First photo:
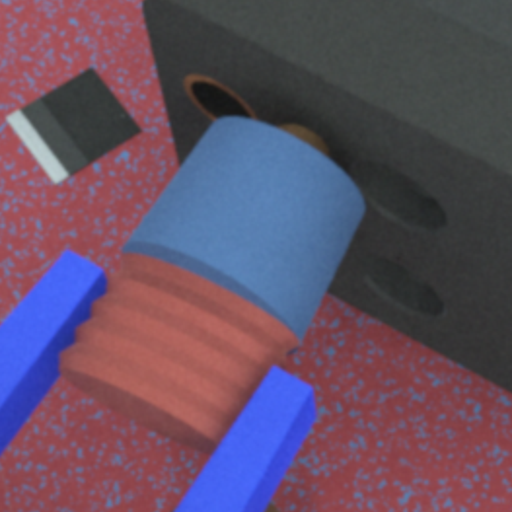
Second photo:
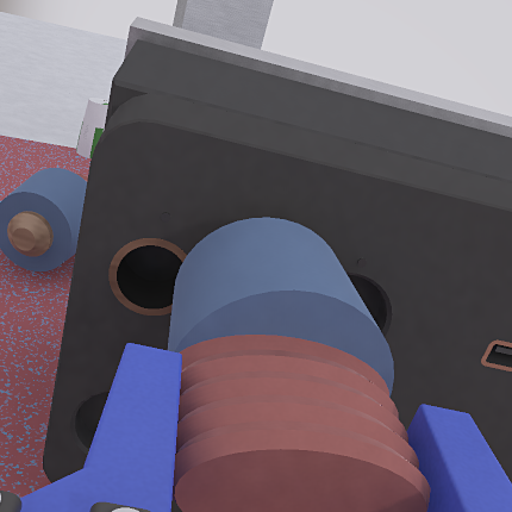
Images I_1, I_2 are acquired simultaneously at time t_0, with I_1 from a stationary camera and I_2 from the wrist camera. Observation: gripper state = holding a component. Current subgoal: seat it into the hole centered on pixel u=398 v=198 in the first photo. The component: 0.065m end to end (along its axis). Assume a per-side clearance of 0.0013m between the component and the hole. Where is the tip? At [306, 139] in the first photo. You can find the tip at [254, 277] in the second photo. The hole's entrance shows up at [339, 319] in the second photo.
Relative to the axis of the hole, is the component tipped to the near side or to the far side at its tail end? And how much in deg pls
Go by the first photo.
Far side, 1°

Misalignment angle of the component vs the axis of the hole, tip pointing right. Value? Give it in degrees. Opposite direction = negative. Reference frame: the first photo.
-4

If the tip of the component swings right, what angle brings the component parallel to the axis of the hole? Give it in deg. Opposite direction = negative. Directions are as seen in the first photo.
4
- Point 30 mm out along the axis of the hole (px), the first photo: [319, 314]
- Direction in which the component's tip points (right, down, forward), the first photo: [0.44, -0.79, 0.42]
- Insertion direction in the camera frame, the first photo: [0.50, -0.74, 0.44]
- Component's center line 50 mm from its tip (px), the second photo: [288, 431]
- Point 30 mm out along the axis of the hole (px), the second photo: [363, 397]
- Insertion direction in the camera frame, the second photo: [0.00, -0.51, 0.86]
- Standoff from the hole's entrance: 1 mm
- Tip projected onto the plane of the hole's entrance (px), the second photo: [254, 276]
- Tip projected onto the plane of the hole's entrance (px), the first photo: [307, 137]

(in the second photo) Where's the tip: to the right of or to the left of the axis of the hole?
Left

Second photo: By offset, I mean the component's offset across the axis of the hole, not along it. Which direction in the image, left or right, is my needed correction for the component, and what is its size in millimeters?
Right, 16 mm
